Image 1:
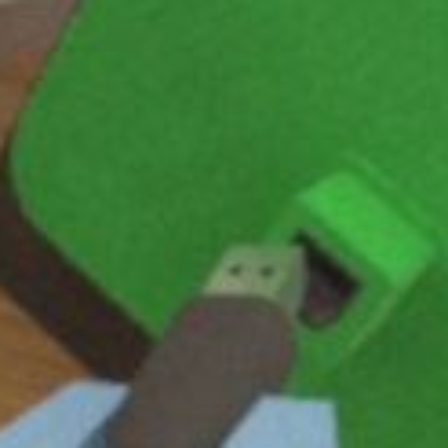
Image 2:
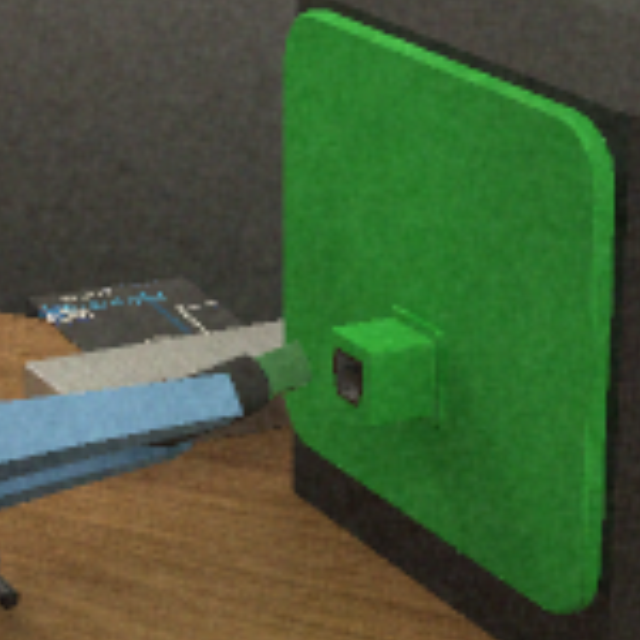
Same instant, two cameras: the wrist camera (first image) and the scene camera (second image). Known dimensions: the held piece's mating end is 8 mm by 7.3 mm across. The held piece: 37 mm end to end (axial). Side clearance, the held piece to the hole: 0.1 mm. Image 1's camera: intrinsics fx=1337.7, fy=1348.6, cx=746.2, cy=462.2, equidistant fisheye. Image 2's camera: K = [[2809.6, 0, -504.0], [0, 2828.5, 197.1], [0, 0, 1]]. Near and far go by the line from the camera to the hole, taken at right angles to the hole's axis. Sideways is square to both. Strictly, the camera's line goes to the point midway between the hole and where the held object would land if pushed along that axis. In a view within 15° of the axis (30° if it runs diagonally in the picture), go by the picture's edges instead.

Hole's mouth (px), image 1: (311, 285)
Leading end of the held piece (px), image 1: (271, 274)
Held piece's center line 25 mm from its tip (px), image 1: (196, 410)
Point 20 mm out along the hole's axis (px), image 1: (229, 345)
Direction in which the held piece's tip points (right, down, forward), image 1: [0.00, -0.61, 0.79]
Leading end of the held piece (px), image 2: (296, 365)
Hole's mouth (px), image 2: (348, 377)
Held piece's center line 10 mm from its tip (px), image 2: (255, 381)
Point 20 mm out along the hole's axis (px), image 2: (249, 394)
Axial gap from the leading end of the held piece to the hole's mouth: 9.0 mm
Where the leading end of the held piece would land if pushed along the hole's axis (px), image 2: (340, 357)
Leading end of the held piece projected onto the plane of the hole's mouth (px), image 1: (307, 250)

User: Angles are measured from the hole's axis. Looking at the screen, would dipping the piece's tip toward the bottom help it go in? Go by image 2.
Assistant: Yes

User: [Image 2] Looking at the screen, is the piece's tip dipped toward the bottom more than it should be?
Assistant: No

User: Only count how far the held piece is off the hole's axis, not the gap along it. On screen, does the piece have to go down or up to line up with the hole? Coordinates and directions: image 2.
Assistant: Down

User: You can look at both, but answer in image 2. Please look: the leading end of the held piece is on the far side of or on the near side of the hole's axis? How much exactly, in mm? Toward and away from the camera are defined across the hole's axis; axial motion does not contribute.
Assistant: Far side, 1.3 mm

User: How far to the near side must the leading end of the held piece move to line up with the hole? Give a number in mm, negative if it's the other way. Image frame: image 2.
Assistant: 1.3

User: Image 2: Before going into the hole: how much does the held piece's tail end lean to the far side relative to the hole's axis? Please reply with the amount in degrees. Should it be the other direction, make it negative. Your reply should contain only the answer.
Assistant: -11

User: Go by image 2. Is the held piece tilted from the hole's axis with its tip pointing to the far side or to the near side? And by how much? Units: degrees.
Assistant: Far side, 11°

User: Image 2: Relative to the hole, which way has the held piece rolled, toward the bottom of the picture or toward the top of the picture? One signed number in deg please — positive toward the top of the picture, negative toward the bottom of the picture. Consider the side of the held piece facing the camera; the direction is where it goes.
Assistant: 37

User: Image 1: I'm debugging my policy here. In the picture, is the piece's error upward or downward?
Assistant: Upward
